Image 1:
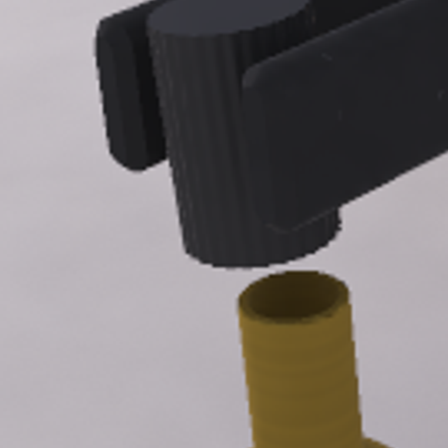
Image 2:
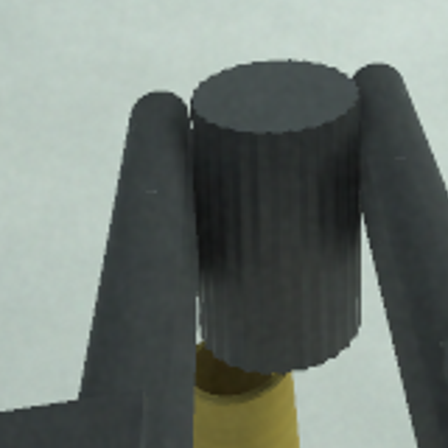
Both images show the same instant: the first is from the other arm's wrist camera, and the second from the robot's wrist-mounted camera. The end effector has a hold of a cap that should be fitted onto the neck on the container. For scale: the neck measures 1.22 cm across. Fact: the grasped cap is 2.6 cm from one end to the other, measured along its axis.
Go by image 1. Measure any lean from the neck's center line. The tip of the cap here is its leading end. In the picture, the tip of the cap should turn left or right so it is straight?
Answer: left

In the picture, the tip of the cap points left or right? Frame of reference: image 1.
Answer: right

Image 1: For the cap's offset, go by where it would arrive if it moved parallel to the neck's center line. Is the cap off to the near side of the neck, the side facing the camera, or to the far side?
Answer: far

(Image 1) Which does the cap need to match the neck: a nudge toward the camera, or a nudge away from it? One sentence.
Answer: It needs a nudge toward the camera.

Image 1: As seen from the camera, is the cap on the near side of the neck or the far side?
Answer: far

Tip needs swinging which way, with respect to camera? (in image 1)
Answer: Away from the camera.

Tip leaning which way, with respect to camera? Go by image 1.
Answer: Toward the camera.

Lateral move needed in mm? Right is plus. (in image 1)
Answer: 3 mm

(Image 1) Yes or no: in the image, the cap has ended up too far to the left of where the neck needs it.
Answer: Yes
